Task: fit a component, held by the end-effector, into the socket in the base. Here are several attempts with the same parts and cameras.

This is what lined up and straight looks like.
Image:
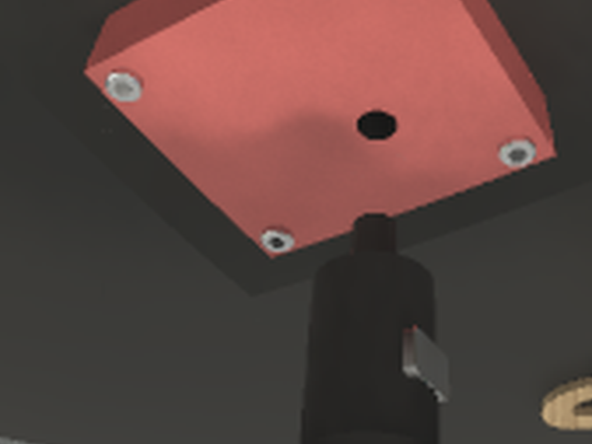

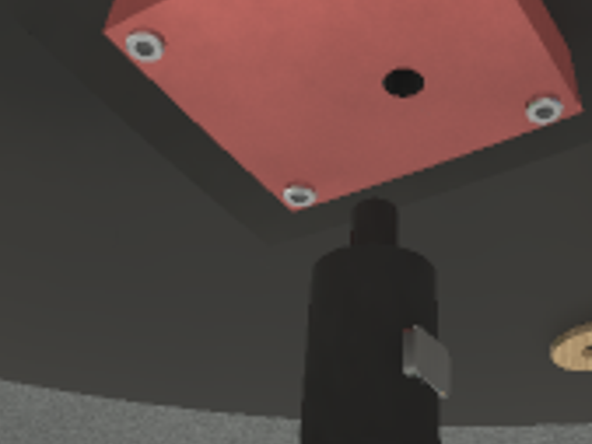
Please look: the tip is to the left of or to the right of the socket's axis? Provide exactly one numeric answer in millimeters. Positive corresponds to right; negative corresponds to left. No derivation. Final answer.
-4.4
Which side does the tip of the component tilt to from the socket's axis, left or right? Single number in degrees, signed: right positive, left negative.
0.0
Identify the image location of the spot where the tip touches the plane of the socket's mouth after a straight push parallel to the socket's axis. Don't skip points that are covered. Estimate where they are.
[378, 86]

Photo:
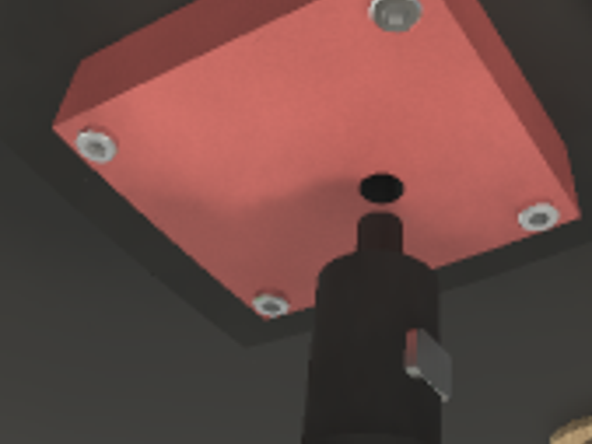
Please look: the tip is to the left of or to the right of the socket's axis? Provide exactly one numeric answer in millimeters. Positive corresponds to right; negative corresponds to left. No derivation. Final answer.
-0.1
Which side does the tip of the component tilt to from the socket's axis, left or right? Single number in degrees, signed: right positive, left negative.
0.9
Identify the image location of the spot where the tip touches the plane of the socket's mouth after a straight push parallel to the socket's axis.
[380, 202]

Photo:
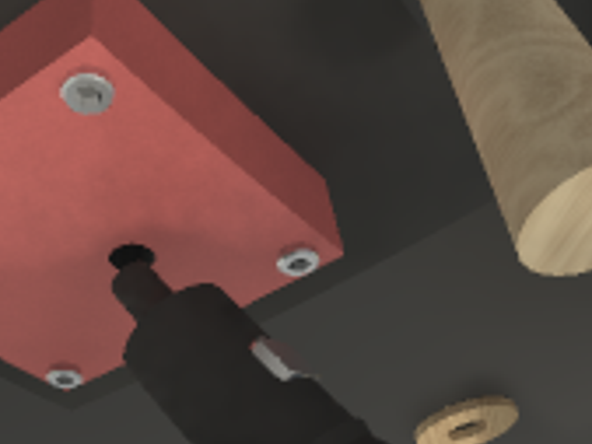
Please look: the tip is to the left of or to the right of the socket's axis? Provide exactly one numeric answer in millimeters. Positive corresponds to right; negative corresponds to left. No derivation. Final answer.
-0.5
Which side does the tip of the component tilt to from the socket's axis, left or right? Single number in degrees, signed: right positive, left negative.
-31.2
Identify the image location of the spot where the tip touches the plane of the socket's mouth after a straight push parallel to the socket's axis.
[128, 252]

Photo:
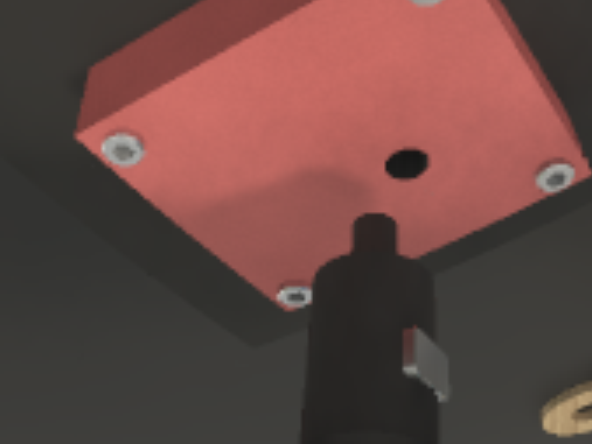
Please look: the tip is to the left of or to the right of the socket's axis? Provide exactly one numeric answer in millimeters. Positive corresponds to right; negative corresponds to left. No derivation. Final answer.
-6.7
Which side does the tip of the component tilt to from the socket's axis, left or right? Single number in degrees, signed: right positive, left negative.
7.7
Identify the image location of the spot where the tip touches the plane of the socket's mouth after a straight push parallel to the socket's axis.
[368, 184]

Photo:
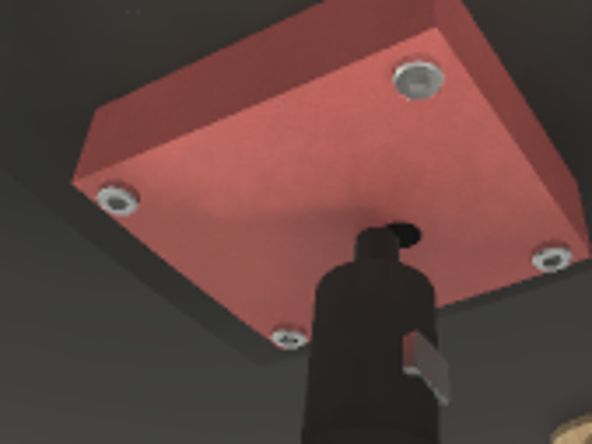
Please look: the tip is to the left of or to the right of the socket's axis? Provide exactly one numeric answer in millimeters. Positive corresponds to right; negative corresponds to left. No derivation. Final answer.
-3.6
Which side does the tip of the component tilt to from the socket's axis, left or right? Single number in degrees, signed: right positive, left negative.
1.0
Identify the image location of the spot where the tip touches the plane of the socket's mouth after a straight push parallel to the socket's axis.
[377, 236]

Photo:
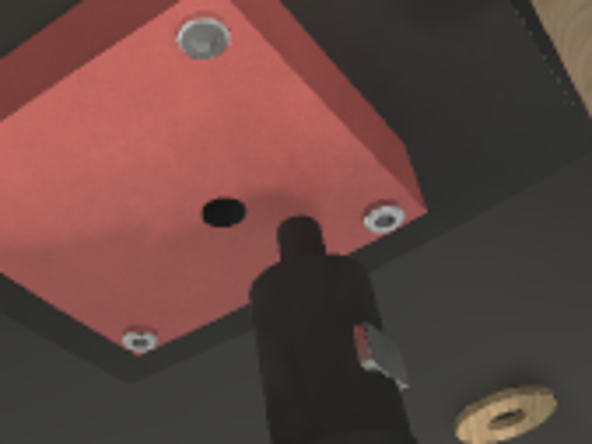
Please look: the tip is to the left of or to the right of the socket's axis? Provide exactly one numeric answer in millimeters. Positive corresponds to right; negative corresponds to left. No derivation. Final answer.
11.0
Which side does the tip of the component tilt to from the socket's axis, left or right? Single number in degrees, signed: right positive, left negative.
-0.1
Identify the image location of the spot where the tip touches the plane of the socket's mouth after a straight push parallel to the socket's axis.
[294, 211]

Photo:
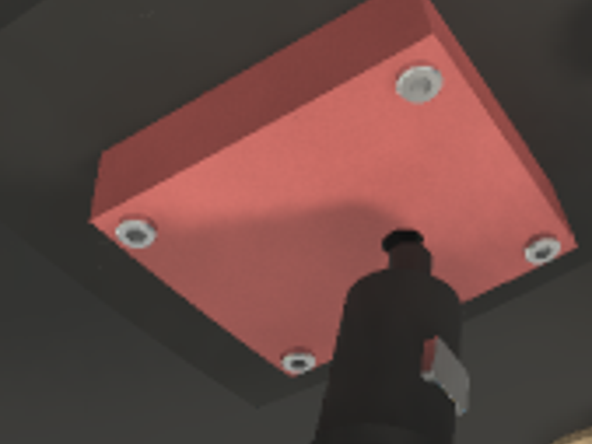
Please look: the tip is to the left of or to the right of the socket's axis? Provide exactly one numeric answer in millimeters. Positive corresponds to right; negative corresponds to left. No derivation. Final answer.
0.9
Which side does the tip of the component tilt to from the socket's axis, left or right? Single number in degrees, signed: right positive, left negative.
13.8
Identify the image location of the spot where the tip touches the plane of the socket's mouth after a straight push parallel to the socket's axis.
[404, 225]
